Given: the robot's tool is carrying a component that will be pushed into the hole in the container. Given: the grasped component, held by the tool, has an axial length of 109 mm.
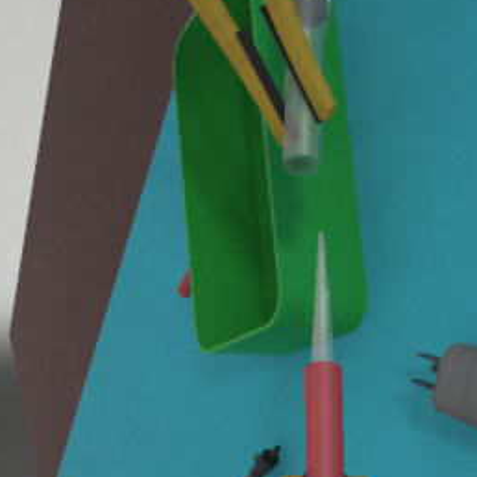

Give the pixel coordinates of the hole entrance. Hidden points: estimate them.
(301, 165)
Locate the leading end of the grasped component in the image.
(321, 233)
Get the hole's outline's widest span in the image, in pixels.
24
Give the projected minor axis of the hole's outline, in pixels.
13
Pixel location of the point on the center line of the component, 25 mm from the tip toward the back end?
(322, 296)
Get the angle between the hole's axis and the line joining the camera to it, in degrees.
59
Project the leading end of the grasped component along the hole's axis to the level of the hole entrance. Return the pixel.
(322, 166)
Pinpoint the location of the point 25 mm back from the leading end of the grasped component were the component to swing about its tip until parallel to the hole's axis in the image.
(320, 298)
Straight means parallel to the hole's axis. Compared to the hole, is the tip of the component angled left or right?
Left.
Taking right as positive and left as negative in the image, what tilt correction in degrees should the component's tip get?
2°
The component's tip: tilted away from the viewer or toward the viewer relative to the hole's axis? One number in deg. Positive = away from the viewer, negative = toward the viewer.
4
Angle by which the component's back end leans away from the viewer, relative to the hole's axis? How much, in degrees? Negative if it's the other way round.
-4
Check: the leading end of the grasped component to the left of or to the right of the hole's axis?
right
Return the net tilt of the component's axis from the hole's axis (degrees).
4
